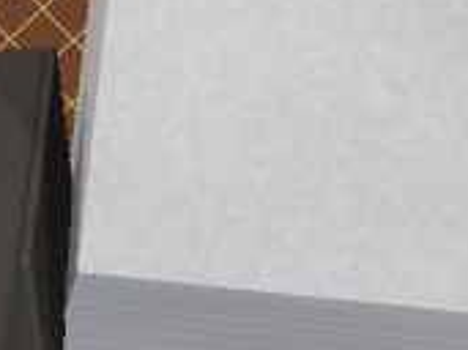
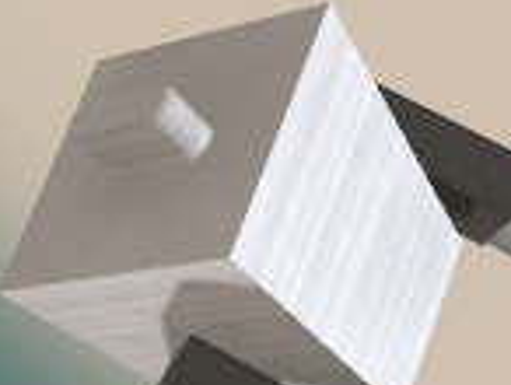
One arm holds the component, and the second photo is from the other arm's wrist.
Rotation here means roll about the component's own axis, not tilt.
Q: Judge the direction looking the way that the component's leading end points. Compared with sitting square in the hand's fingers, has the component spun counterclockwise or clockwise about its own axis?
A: clockwise
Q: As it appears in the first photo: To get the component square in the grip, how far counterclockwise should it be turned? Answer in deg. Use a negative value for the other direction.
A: +11
